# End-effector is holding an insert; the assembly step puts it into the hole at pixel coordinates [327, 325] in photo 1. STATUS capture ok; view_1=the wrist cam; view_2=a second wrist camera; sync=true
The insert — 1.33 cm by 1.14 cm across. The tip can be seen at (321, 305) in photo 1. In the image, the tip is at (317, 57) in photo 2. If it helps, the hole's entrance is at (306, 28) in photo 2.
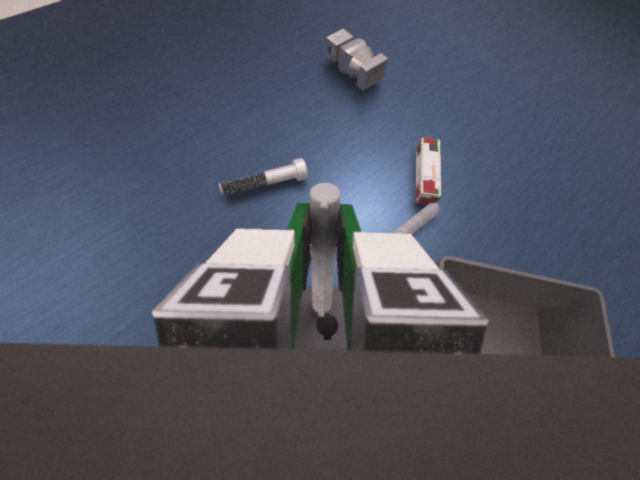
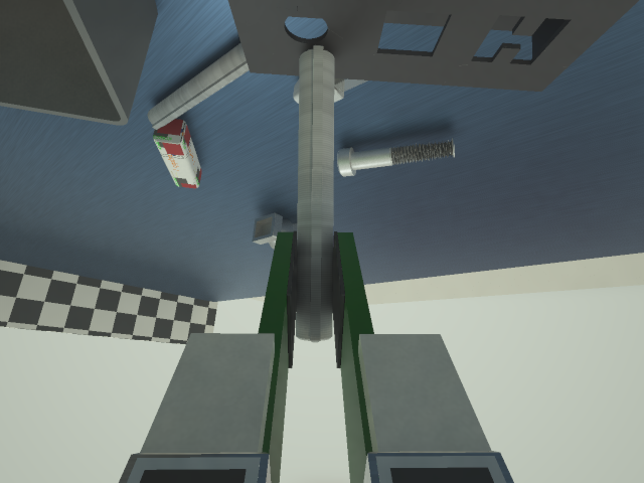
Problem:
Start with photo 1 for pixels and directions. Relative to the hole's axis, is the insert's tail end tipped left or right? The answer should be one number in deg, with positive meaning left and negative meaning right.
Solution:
4

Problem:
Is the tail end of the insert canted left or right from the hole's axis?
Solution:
Left

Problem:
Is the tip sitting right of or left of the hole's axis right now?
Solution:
Left

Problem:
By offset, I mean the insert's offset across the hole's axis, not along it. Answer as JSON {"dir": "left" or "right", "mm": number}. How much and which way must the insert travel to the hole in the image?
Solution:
{"dir": "right", "mm": 5.7}

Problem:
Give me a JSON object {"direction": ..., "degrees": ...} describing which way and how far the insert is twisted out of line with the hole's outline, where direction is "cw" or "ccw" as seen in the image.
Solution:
{"direction": "cw", "degrees": 4}

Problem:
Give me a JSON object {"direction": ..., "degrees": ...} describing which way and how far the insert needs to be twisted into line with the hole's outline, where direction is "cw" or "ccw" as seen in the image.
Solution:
{"direction": "ccw", "degrees": 4}

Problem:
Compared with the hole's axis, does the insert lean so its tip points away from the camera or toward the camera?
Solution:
Toward

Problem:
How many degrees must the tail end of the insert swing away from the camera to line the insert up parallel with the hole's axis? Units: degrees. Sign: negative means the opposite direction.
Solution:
-5

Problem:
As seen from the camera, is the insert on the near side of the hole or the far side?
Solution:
far

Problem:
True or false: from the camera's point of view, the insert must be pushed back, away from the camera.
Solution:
False
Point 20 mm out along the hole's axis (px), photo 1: (330, 313)
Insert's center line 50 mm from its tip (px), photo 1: (323, 255)
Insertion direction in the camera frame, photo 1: [-0.09, 0.56, 0.83]
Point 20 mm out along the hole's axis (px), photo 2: (301, 90)
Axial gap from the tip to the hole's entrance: 0.7 mm
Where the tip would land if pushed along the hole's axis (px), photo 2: (317, 55)
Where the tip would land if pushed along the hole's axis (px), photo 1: (321, 305)
